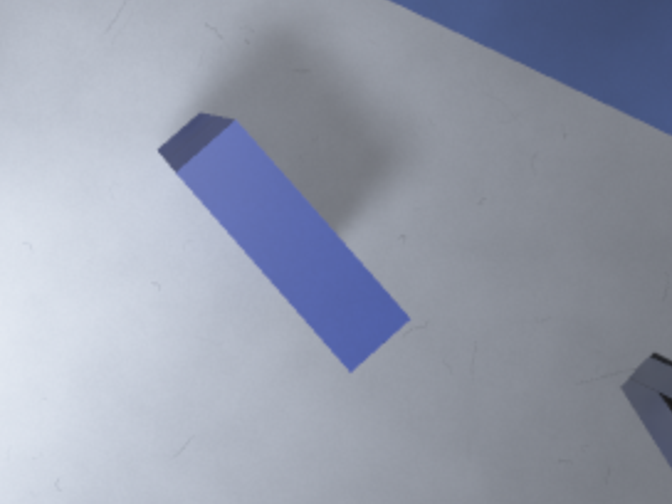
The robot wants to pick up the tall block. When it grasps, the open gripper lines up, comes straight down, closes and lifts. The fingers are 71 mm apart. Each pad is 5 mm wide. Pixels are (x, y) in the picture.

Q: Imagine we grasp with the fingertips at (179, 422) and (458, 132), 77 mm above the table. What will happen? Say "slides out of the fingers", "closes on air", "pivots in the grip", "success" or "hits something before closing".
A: closes on air
